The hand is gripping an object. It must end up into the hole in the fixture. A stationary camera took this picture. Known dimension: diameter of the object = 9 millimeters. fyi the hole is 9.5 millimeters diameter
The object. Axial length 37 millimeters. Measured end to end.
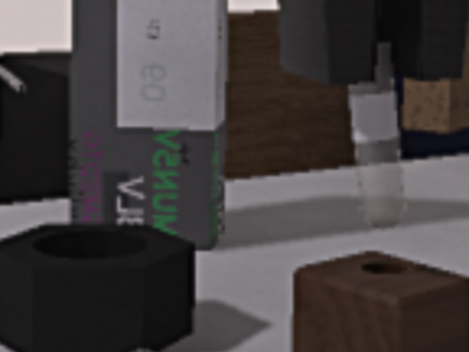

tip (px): (384, 228)
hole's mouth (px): (383, 268)
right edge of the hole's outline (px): (407, 268)
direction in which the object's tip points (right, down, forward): [0.09, 0.99, 0.12]
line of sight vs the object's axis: 78°
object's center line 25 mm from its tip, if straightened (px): (389, 106)
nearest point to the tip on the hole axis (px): (385, 224)

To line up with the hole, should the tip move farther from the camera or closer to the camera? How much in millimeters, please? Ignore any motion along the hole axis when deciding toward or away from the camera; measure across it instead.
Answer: Can't tell exactly from this view: probably between 6.0 mm closer and 5.0 mm farther. I'd look again from closer, or from another side.

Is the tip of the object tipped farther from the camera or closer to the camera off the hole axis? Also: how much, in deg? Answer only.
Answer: closer, 2°

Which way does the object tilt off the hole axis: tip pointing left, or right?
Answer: right

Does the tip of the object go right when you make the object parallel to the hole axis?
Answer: no
